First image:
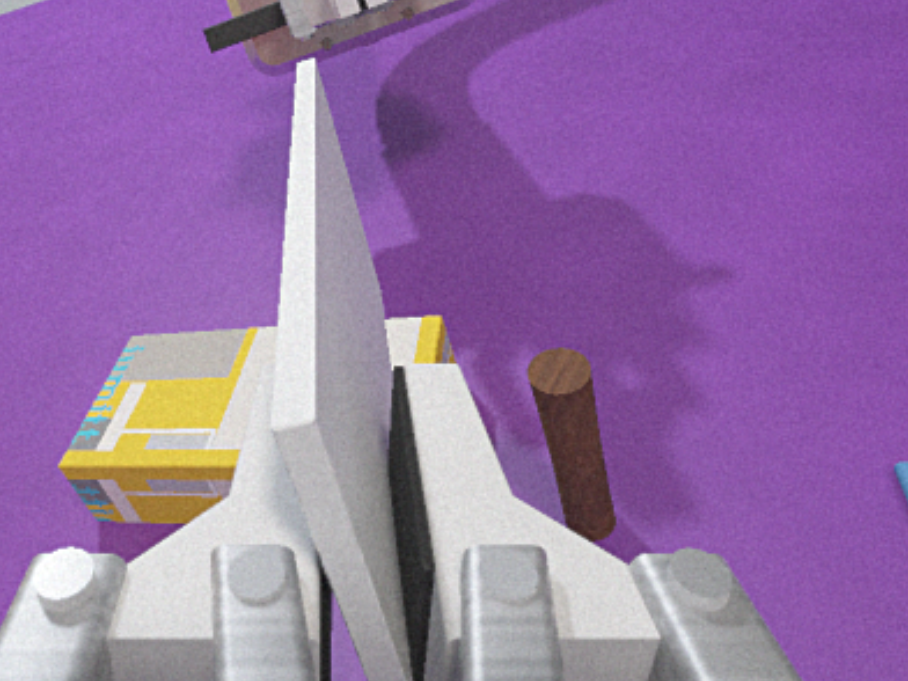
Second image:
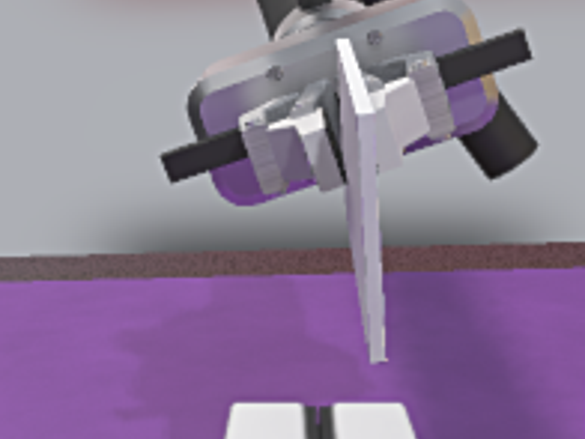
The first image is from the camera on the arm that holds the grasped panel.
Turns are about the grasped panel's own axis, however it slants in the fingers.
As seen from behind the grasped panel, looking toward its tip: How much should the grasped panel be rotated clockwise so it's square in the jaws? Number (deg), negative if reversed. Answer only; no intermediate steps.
16

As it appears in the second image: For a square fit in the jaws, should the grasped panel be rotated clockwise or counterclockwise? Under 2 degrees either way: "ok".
counterclockwise

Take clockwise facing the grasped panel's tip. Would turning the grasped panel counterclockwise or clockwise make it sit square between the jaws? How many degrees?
16 degrees counterclockwise
